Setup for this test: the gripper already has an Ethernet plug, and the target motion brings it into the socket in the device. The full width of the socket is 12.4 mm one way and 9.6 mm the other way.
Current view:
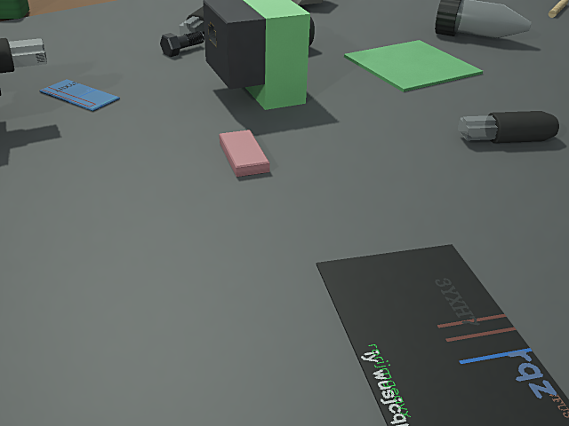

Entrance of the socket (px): [212, 35]
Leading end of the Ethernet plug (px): [44, 51]
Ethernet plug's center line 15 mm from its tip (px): [10, 54]
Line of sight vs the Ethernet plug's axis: 85.2°
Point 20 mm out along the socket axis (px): [174, 39]
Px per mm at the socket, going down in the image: 2.0
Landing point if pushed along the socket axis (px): [210, 33]
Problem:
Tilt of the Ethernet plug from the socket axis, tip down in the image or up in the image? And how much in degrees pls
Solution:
Down, 0.1°
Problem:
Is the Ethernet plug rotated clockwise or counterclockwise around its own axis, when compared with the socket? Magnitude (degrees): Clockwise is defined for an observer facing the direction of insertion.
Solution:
Clockwise, 15.7°
